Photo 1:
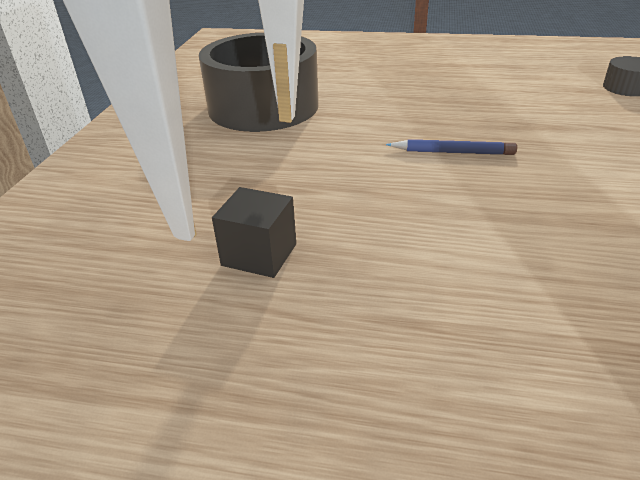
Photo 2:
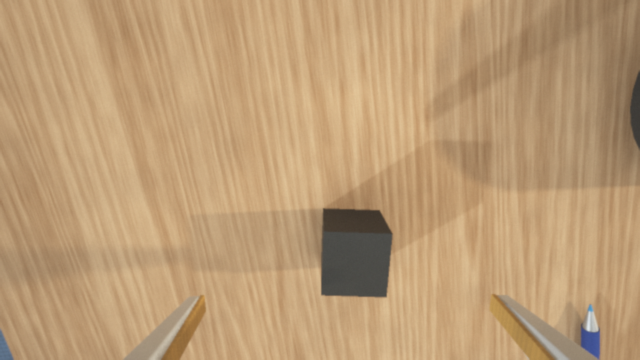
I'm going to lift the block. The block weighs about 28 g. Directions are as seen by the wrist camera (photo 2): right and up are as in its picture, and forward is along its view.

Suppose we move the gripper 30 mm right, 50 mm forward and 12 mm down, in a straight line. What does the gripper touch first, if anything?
Nothing

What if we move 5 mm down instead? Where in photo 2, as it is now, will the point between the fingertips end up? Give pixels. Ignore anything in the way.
[347, 315]

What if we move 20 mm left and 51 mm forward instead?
[302, 265]

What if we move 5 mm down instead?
[347, 315]

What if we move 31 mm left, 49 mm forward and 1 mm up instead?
[280, 264]
